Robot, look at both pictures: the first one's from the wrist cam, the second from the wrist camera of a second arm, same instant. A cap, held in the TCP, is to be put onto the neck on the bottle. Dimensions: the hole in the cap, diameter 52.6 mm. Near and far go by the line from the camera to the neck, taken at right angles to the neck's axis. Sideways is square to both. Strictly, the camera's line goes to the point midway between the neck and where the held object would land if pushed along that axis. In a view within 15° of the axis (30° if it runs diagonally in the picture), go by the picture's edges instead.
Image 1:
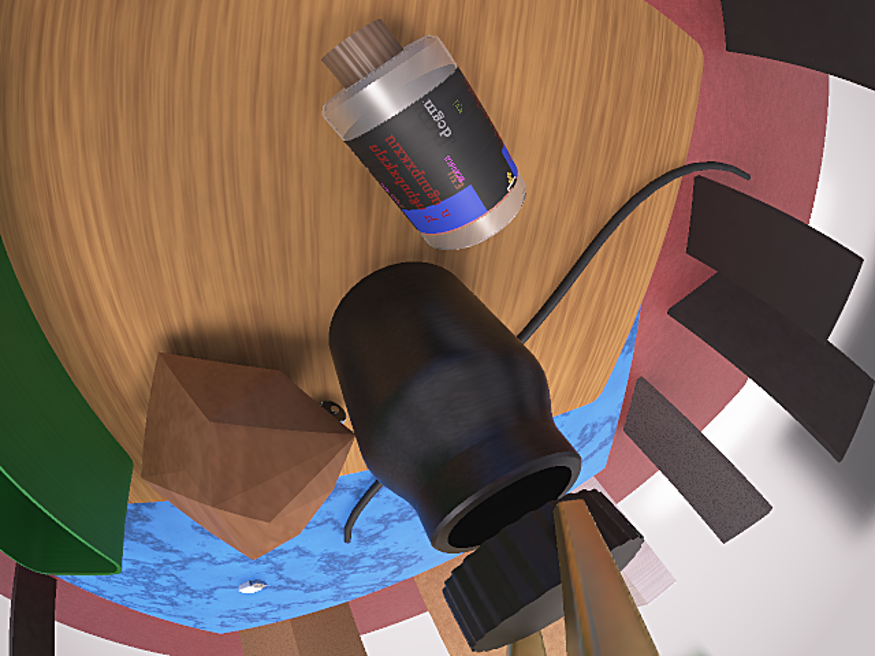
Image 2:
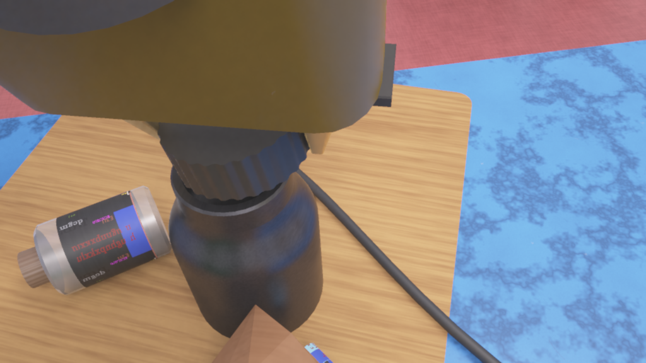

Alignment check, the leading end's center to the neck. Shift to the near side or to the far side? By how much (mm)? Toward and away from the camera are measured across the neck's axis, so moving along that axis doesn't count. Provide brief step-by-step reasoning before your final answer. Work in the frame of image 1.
Image 1: leading end at (529, 554), neck at (512, 511)
Image 2: leading end at (244, 146), neck at (230, 166)
Let g be the gap along the axis, d the offset away from image 1's camera, and s the offset to the right in image 1
s ≈ -2.5 mm
In image 1 it looks 14.3 mm out along the axis: 0.95 g + 0.3 d = 14.3
In image 2 it looks 7.0 mm across the axis (right is positive): 1.0 d + 0.07 s = 7.0
Solving: g = 12.8 mm, d = 7.2 mm
Answer: 7.2 mm to the near side
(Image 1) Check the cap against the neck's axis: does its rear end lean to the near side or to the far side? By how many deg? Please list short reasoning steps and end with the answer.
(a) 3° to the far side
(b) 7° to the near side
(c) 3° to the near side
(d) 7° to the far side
If it were straight, the cap would be seen about 79° from end-on
It's seen about 72° from end-on
Its rear end leans 79 - 72 = 7° to the near side, so its leading end points to the far side
Answer: b
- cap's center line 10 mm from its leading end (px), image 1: (547, 579)
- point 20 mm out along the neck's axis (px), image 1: (547, 566)
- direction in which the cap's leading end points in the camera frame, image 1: [-0.38, -0.41, 0.83]
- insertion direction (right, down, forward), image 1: [-0.39, -0.53, 0.75]
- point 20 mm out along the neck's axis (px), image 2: (222, 132)
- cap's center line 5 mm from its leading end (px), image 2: (240, 137)
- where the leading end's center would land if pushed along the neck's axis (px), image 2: (248, 167)
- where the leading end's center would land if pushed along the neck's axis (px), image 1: (509, 521)
